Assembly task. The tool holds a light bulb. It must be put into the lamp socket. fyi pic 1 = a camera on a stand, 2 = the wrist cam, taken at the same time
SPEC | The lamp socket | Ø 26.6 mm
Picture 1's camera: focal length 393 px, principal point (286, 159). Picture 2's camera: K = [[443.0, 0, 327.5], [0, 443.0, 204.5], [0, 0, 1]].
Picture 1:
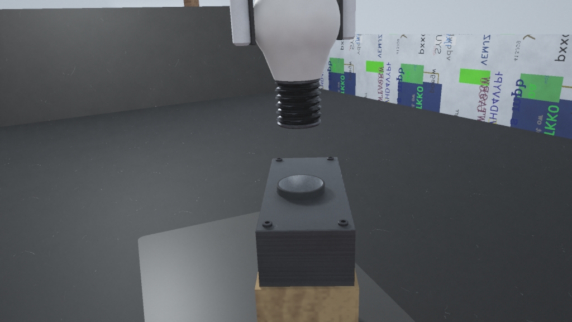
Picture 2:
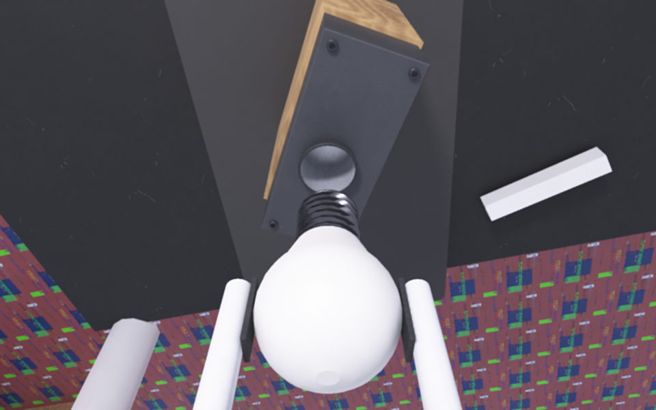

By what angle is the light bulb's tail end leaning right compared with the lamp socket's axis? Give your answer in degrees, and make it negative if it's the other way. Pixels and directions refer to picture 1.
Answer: 0
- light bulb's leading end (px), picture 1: (299, 123)
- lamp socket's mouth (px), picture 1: (300, 182)
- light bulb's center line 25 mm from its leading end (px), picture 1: (297, 79)
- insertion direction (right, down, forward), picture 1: [0.04, 0.95, 0.32]
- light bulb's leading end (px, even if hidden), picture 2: (328, 213)
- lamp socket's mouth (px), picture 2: (327, 170)
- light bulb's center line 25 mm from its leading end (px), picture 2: (328, 252)
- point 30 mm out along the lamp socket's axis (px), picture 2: (328, 204)
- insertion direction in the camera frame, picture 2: [0.00, -0.56, 0.83]
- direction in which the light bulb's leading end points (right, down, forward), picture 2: [0.00, -0.56, 0.83]
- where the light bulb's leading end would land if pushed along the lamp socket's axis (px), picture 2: (327, 170)
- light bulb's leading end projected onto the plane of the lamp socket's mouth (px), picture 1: (300, 183)
